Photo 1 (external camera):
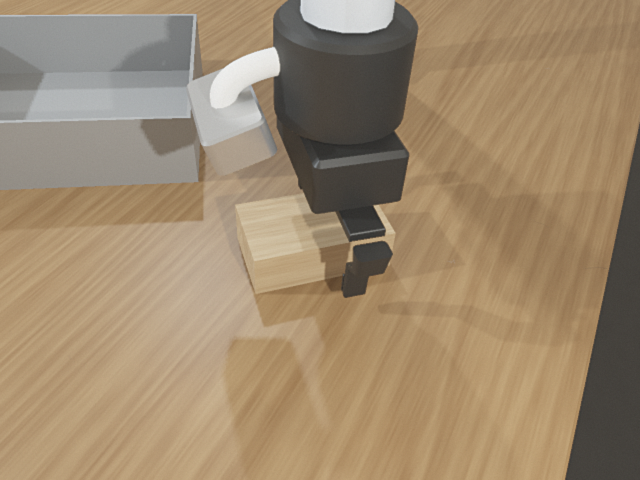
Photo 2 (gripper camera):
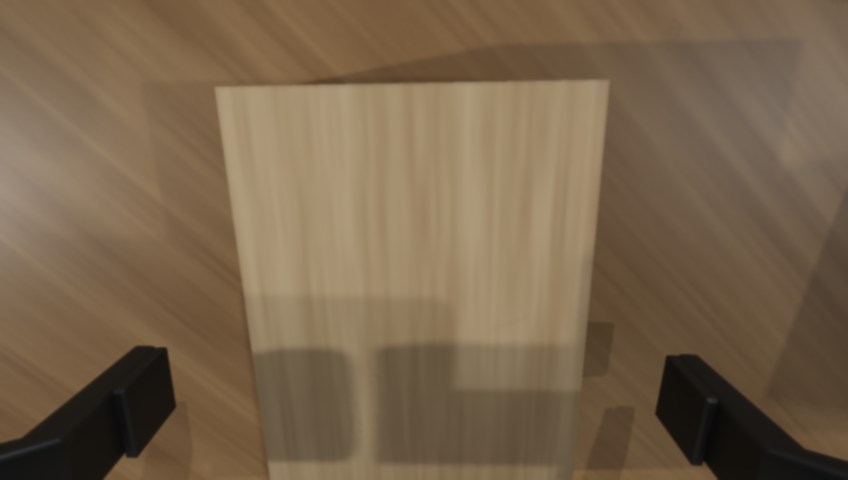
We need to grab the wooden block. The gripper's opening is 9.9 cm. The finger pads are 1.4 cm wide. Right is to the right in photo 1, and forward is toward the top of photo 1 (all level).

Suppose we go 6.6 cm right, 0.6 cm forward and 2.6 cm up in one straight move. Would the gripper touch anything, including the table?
No.
